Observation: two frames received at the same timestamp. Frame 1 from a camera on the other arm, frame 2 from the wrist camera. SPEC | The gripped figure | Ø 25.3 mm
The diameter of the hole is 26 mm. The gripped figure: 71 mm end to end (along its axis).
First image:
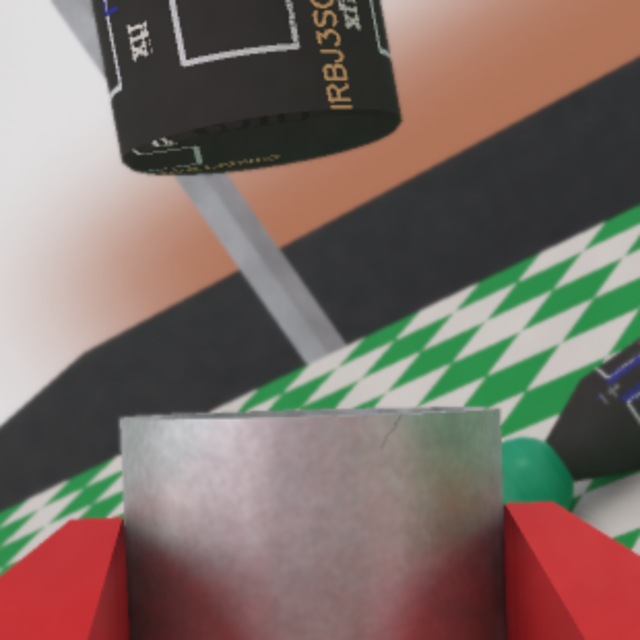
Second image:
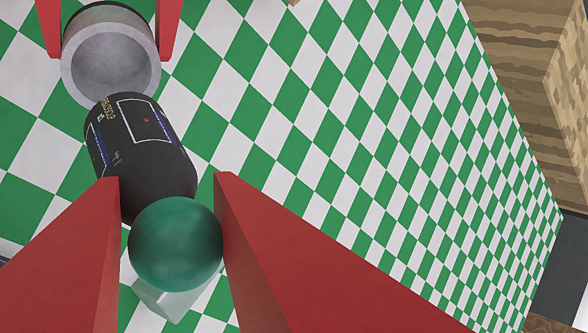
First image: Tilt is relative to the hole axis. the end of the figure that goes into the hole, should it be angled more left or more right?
left
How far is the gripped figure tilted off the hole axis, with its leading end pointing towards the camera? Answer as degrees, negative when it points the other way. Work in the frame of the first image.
+3
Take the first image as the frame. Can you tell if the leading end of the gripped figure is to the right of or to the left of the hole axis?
Left
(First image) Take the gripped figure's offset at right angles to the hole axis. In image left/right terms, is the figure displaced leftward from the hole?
Yes
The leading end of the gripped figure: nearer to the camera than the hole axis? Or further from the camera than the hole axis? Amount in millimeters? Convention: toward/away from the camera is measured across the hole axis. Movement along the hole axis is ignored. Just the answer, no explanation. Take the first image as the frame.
10 mm further
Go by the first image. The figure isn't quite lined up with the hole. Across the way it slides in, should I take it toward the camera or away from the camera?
toward
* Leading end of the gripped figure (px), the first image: (264, 147)
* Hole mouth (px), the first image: (313, 412)
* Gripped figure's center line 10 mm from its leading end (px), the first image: (244, 36)
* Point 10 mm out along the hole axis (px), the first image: (308, 296)
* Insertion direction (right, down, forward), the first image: [0.02, 1.00, 0.07]
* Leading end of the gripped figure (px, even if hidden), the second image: (125, 128)
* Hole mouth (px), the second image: (111, 70)
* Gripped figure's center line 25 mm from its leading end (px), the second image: (143, 169)
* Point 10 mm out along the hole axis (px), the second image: (113, 81)
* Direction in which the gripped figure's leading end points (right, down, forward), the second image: [-0.40, -0.51, 0.76]
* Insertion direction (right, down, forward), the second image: [-0.27, -0.48, 0.84]
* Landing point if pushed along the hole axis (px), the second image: (121, 98)
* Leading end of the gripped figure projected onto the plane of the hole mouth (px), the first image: (274, 411)
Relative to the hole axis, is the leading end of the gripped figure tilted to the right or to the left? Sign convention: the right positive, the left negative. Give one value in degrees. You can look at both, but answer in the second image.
-8
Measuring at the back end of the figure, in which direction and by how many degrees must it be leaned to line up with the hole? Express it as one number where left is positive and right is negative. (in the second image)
+8°
